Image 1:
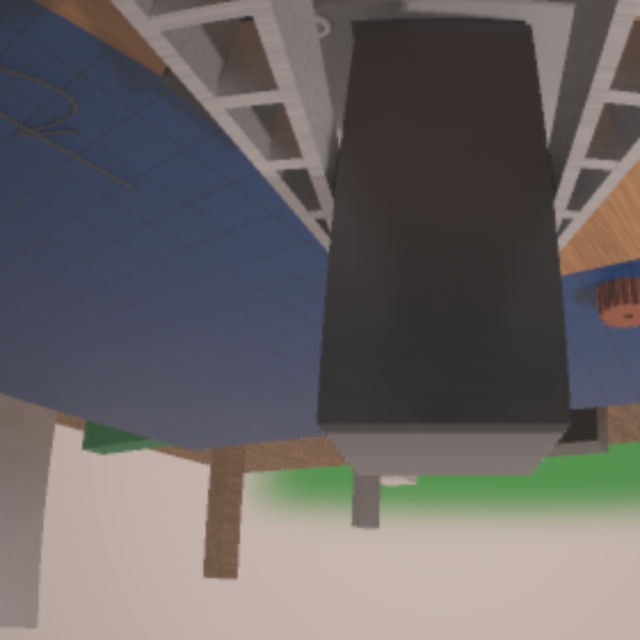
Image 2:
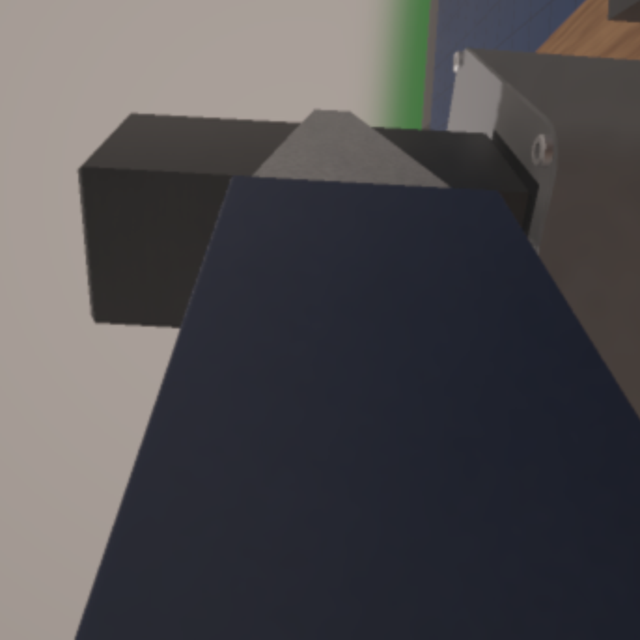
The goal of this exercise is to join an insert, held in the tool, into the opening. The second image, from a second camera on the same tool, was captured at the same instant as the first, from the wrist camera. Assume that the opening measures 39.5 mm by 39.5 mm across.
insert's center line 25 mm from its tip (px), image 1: [443, 150]

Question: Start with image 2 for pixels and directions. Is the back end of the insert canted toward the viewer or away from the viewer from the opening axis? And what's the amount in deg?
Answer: 0°
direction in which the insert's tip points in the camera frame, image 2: [1.00, 0.06, -0.01]

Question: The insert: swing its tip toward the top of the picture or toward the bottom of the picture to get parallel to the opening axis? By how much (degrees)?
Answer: 1° down
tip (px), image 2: [496, 233]
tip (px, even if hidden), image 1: [443, 78]
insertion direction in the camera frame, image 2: [1.00, 0.07, -0.01]
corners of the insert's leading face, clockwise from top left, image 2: [490, 139], [532, 195], [502, 340], [469, 262]
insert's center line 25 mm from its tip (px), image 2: [394, 227]
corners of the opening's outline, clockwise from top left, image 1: [350, 20], [525, 20], [512, 130], [369, 129]
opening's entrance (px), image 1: [439, 77]
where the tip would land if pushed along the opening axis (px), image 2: [498, 233]
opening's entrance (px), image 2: [498, 228]
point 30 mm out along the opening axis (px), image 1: [436, 166]
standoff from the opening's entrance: 0.5 mm
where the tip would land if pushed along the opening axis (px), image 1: [444, 76]
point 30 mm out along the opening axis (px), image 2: [376, 219]

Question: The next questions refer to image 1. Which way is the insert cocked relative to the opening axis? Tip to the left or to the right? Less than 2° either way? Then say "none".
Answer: none

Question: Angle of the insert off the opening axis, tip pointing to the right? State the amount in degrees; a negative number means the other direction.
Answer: -1
